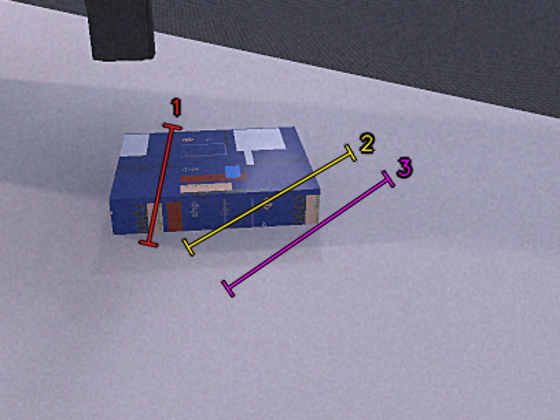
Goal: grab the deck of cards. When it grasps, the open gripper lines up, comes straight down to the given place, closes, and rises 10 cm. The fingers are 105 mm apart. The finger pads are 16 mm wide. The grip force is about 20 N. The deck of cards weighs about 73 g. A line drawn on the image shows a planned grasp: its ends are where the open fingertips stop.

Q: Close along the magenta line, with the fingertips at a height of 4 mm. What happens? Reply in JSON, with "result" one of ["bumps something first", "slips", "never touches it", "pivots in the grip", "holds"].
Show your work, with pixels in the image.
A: Open fingertips: [227, 288] and [388, 178]
Way in: clear.
The fingers overlap it by 13 mm from their tips.
They meet a corner or a slope.
That's too steep for friction to hold.
Answer: {"result": "slips"}
